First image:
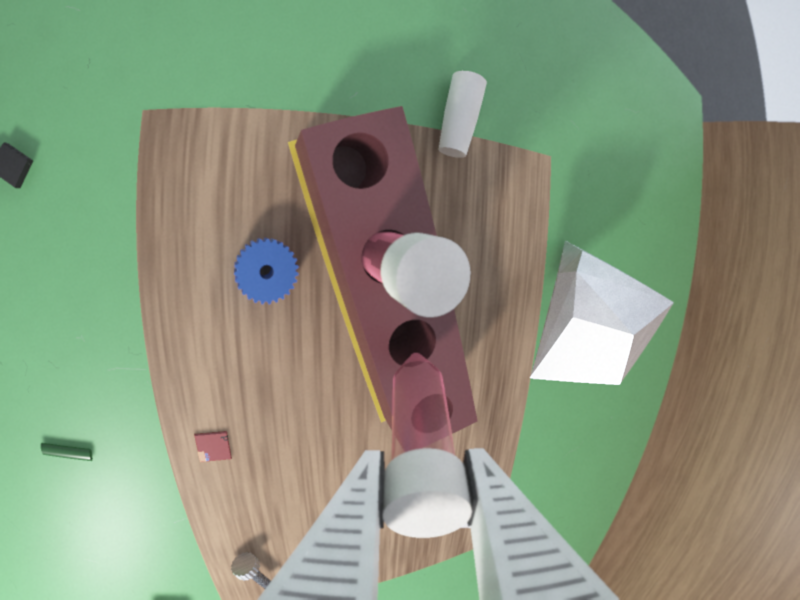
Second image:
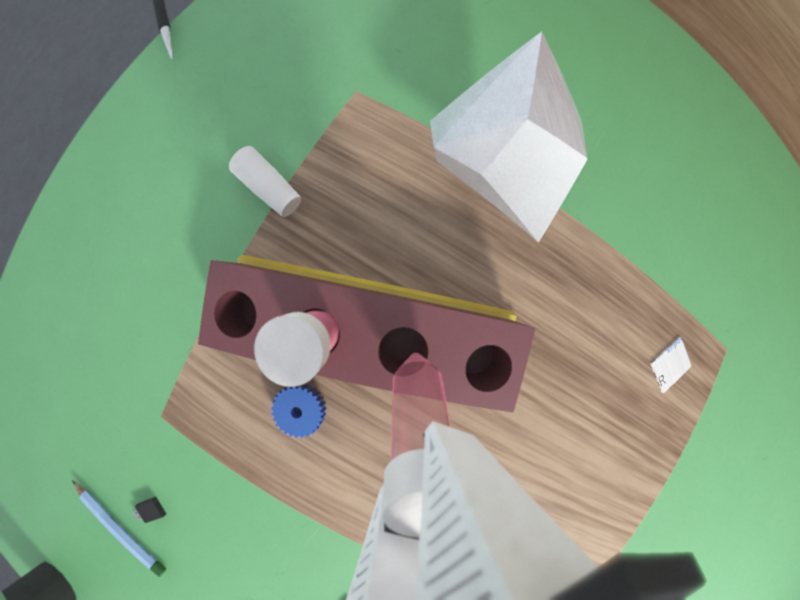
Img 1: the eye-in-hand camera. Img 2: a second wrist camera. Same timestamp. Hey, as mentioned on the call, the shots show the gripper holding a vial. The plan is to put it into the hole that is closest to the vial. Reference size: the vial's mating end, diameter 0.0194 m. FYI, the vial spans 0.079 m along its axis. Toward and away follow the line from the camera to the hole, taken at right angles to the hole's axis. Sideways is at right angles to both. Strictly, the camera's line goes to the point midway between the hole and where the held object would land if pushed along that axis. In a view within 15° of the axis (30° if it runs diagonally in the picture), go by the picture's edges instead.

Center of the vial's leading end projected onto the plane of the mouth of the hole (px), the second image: [415, 356]
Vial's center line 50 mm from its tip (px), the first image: [422, 441]
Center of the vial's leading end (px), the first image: [416, 357]
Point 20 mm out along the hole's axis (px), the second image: [404, 361]
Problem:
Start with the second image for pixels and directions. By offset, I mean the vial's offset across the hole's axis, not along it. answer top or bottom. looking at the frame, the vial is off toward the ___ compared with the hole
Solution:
bottom
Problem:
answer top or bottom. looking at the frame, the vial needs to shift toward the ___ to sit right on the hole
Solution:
top
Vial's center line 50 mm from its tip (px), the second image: [421, 441]
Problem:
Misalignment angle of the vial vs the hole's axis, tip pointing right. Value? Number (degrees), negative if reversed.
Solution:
0
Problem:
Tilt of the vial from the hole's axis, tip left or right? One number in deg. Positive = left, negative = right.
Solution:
0
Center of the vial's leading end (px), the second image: [415, 357]
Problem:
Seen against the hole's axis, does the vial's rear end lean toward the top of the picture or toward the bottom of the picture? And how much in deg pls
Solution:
Down, 21 deg
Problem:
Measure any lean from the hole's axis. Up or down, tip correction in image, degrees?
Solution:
Down 21°
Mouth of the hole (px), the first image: [412, 343]
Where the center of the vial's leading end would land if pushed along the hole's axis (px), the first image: [413, 355]
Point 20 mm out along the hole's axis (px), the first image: [431, 361]
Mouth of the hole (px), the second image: [403, 352]
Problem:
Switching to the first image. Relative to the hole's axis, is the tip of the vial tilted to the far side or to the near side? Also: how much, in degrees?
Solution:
Far side, 6 deg
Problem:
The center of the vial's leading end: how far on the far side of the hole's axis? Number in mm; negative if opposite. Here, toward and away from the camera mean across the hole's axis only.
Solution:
4.6
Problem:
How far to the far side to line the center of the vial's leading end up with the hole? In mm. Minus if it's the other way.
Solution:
-4.6
